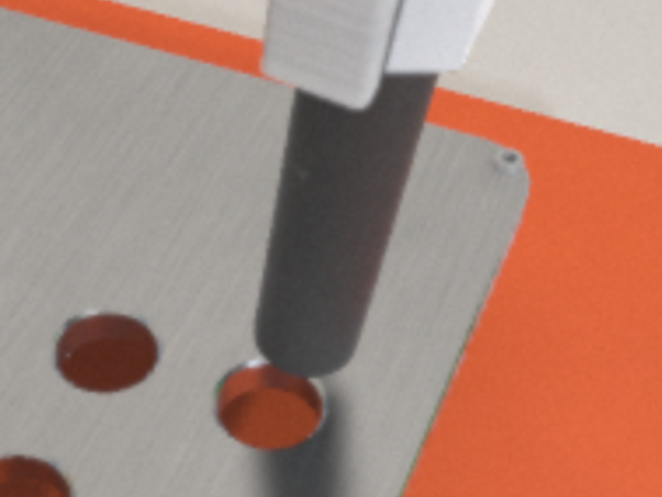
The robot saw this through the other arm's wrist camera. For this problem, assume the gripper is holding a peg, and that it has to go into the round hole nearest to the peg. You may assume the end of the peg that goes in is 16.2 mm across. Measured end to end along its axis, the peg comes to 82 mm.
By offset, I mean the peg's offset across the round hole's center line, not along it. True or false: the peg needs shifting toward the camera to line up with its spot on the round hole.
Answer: True

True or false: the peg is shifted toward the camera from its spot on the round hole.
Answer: False

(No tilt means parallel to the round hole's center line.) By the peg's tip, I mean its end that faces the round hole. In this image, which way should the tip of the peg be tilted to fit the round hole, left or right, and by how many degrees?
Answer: Right, 5 degrees

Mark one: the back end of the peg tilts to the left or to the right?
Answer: right

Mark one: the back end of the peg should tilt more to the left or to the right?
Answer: left

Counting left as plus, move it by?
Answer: 5 mm

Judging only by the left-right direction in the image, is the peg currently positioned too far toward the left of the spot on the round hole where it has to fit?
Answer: No

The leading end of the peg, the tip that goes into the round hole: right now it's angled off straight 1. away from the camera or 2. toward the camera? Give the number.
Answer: 1

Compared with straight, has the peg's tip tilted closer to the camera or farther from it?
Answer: Farther from the camera.
